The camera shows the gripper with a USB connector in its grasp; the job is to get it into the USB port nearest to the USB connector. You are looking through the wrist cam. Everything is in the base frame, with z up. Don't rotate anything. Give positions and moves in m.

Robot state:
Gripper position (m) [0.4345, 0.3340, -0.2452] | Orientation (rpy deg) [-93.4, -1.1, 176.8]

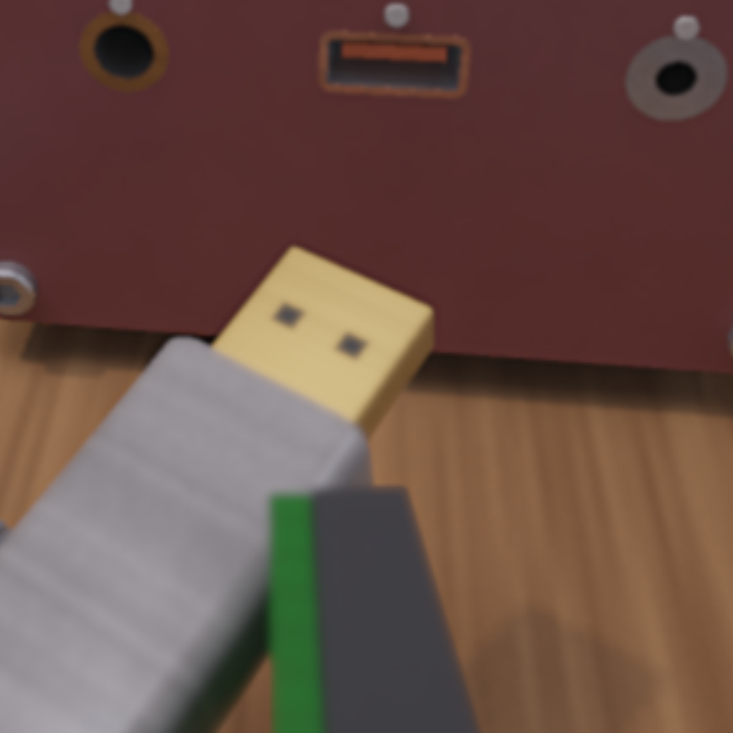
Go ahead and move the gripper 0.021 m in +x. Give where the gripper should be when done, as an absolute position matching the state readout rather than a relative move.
[0.4555, 0.3340, -0.2452]
